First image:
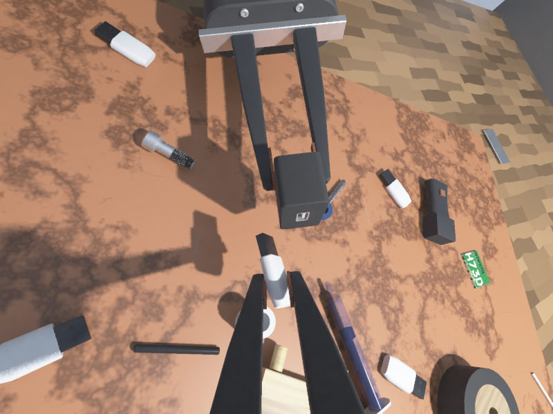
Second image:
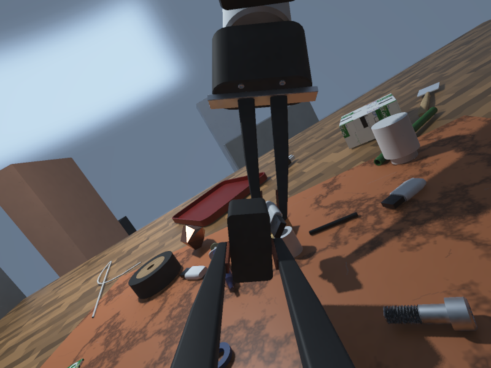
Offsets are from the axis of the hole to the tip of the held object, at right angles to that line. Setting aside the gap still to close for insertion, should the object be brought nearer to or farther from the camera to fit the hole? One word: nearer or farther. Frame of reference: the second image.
nearer
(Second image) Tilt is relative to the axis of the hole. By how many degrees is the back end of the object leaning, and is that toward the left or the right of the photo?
8°, toward the left.
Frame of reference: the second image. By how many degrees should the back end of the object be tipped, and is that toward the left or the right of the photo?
8°, toward the right.
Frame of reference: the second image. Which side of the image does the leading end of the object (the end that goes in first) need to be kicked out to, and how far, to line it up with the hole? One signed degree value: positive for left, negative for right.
8°
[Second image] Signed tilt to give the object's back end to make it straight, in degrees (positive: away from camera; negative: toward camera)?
+6°
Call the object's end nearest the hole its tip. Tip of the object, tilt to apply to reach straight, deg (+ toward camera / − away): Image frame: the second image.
6°
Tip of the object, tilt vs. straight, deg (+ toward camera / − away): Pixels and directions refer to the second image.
-6°
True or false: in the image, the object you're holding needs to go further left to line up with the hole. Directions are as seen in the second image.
True
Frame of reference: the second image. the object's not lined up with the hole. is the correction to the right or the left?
to the left
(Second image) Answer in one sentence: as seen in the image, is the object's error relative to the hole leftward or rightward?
Its error is rightward.
